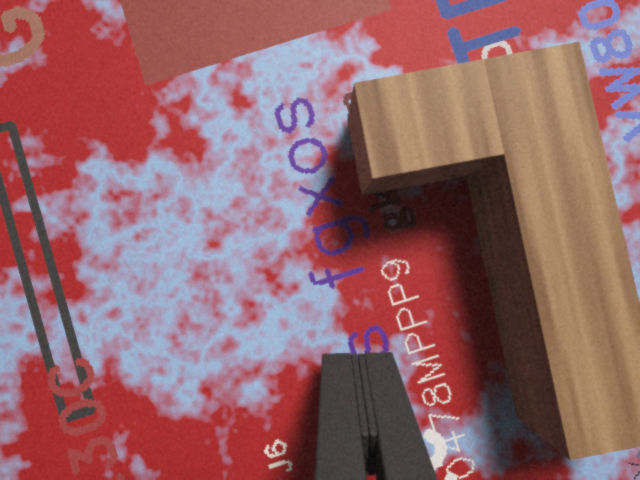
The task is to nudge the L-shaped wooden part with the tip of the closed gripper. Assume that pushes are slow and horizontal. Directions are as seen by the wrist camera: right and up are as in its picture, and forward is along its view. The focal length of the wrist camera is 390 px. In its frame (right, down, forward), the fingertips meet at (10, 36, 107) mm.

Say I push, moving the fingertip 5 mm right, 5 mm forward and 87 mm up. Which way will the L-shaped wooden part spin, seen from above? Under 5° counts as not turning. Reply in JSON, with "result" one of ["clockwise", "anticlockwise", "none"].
{"result": "clockwise"}
